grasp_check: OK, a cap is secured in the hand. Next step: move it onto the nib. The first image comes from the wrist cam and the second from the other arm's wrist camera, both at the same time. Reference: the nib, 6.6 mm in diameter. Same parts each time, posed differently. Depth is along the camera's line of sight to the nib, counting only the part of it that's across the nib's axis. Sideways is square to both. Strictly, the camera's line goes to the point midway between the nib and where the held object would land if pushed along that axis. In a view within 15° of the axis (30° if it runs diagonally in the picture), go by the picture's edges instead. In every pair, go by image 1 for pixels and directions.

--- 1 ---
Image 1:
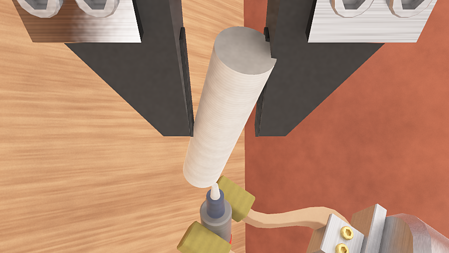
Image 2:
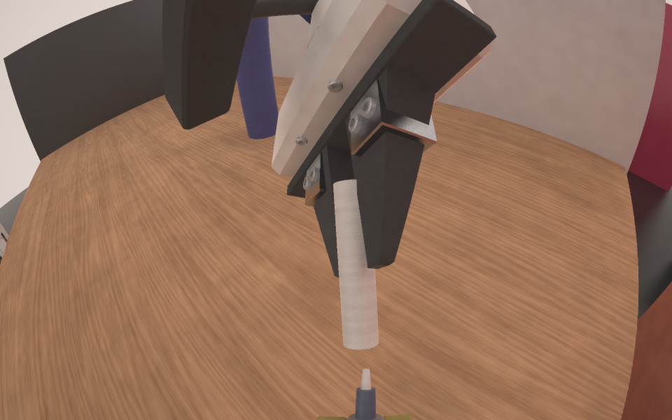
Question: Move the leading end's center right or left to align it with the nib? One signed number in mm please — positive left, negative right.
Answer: -3.8
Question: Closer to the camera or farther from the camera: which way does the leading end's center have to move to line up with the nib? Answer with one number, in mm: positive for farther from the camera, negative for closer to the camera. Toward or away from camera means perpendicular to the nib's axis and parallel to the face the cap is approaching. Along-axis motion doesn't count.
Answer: -0.6
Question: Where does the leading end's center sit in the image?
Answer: (201, 170)
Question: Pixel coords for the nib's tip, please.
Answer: (214, 185)
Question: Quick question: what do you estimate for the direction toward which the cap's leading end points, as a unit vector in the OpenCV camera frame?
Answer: [-0.21, 0.51, 0.83]

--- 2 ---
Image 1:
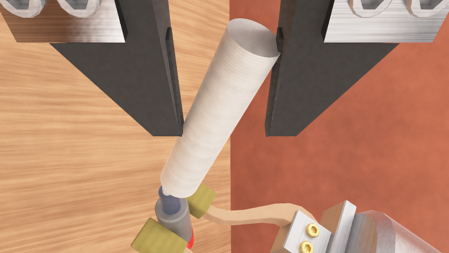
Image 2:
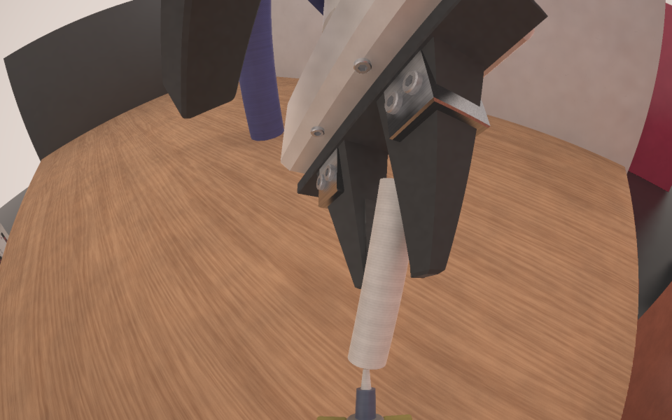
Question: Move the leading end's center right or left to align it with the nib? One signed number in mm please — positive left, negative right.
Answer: 4.0
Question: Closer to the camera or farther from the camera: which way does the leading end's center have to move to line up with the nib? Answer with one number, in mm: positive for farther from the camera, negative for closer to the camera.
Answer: 3.9
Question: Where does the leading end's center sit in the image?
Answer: (179, 180)
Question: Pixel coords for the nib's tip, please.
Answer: (165, 179)
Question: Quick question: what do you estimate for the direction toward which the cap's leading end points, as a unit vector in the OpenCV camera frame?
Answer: [-0.37, 0.63, 0.69]

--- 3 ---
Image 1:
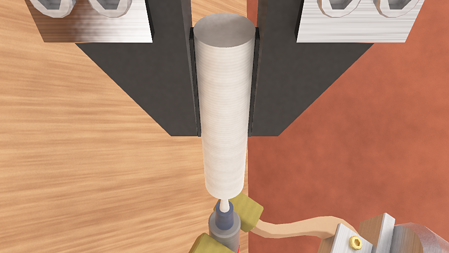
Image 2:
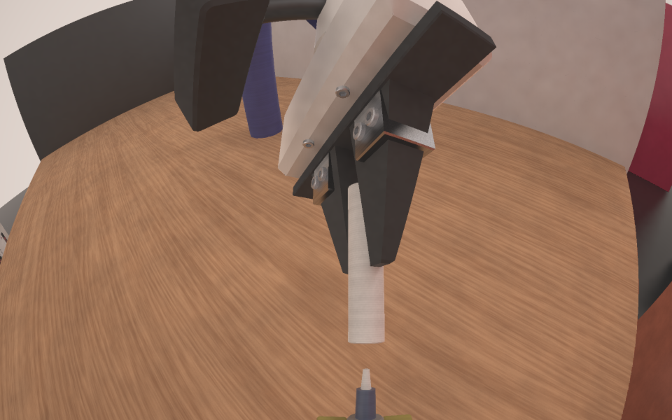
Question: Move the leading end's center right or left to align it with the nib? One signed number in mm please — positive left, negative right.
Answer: 0.0
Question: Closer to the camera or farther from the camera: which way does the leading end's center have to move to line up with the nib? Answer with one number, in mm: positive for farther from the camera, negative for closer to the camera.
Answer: 0.0
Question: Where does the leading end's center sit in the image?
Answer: (224, 182)
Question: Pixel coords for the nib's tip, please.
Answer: (224, 197)
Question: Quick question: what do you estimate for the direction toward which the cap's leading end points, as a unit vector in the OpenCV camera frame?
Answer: [0.00, 0.66, 0.75]

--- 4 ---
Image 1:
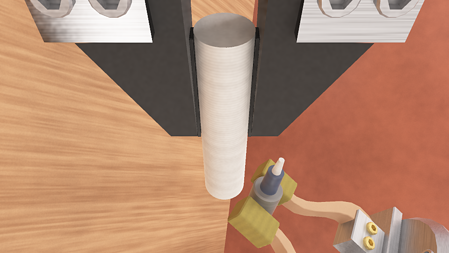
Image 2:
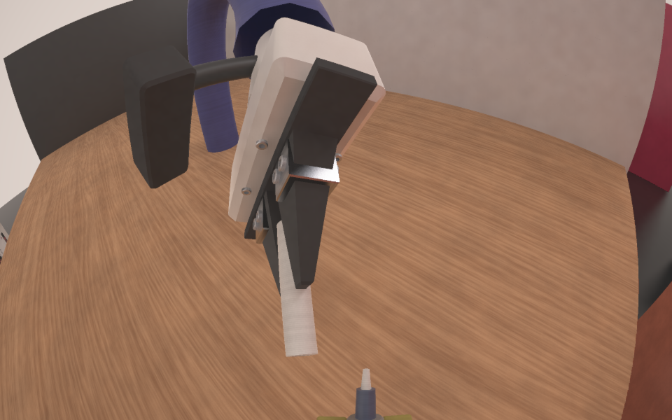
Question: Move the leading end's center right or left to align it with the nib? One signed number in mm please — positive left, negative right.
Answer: -14.0
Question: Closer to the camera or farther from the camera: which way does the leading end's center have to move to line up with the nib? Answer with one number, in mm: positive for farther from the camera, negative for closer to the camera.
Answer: 20.2
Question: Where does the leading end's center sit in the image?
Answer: (224, 182)
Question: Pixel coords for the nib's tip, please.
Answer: (281, 159)
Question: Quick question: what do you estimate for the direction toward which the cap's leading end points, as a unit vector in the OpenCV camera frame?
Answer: [0.00, 0.66, 0.75]
